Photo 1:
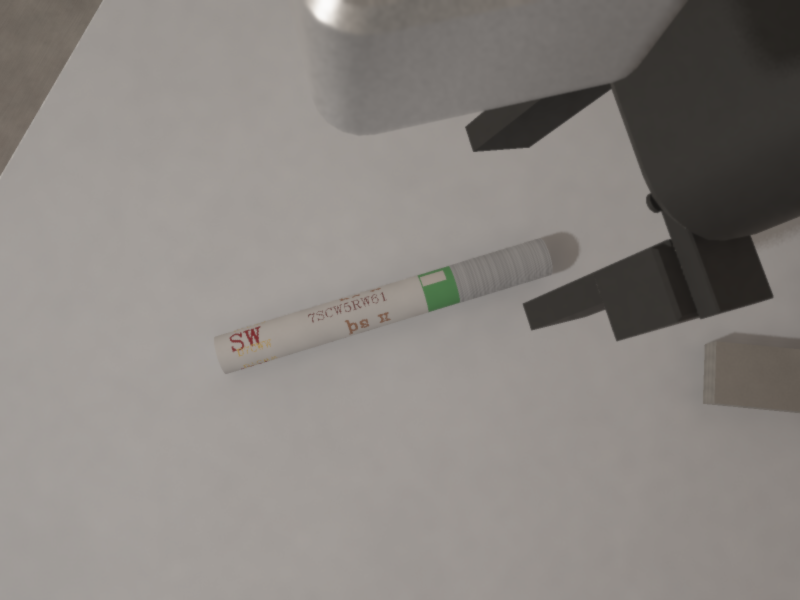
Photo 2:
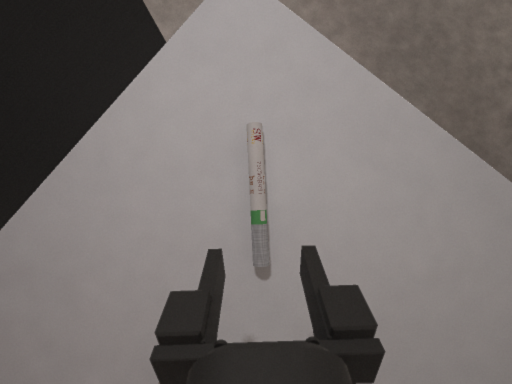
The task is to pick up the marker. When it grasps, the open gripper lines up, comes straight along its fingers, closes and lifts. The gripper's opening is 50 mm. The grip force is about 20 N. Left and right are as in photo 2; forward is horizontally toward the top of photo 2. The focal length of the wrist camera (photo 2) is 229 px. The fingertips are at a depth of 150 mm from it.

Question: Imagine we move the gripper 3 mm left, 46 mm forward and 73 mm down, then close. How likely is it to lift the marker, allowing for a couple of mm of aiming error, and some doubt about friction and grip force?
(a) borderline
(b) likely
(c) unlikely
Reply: b

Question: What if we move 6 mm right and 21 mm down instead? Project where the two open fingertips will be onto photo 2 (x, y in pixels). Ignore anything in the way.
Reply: [236, 255] and [303, 253]

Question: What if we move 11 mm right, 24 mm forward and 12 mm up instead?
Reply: [239, 227] and [322, 224]

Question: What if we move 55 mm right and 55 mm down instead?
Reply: [294, 247] and [350, 245]

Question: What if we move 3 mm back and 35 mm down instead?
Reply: [230, 255] and [292, 253]

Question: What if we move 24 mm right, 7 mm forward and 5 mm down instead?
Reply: [260, 250] and [334, 247]

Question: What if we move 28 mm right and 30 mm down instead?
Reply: [265, 252] and [328, 250]

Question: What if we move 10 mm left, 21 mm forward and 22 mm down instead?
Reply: [214, 226] and [281, 224]

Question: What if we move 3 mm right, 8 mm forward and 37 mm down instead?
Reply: [234, 241] and [295, 238]
